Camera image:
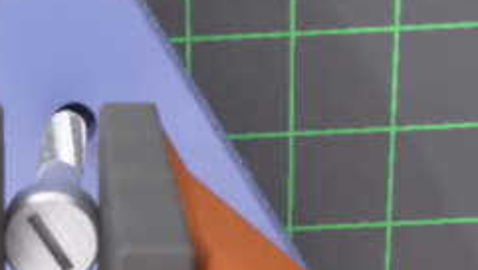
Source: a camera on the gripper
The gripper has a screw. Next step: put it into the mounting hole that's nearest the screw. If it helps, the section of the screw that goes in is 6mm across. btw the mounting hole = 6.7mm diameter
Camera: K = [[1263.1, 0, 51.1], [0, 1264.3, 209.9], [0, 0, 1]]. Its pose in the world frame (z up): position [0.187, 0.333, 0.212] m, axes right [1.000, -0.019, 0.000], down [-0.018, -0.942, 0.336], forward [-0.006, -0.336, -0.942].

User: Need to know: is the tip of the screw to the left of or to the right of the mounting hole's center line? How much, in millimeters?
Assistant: 1.2 mm left

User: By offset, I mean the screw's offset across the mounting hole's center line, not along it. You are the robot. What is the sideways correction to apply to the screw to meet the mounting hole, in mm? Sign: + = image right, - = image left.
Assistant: +1.2 mm

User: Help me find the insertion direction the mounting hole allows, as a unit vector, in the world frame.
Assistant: [0.00, 0.00, -1.00]

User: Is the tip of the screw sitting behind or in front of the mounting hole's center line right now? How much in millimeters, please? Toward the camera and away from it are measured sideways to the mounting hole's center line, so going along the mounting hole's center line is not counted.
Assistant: 0.5 mm behind

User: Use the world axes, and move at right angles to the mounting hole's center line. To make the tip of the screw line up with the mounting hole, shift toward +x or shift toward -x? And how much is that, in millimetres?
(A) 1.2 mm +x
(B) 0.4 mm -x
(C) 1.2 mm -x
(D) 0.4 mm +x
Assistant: A

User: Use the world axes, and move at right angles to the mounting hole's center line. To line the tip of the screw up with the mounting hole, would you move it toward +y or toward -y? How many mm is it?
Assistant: 0.5 mm +y

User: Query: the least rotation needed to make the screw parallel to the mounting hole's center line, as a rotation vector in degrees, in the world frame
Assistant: [0, 3, 0]
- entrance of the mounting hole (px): (74, 124)
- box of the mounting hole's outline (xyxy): [51, 102, 97, 146]
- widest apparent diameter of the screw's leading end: 40 px
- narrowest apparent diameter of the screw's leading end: 38 px
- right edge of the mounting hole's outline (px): (97, 123)
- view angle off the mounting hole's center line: 16°
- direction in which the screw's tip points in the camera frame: [0.05, -0.34, 0.94]
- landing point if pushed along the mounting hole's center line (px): (66, 127)
